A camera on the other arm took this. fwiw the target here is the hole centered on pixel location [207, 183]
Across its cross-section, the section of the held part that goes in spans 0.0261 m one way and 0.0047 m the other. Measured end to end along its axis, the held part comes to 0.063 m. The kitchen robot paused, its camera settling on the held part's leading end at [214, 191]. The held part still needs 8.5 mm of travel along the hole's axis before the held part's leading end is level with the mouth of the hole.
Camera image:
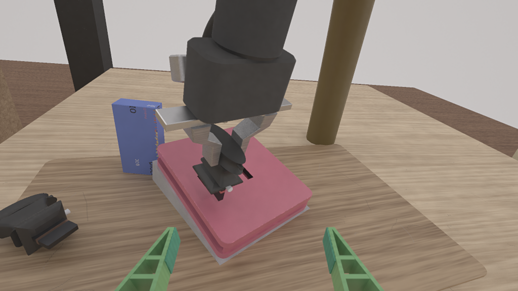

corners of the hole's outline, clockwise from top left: [196, 175], [203, 173], [218, 192], [211, 194]
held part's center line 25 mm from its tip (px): [217, 173]
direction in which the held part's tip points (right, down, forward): [-0.24, 0.77, 0.59]
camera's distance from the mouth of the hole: 27.7 cm
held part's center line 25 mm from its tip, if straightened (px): [217, 173]
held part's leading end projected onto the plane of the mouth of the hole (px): [213, 197]
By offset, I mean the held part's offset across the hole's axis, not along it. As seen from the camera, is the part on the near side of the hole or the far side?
near
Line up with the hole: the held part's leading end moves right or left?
left
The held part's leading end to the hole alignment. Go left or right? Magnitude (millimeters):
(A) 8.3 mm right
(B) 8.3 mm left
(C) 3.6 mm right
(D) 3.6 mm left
B
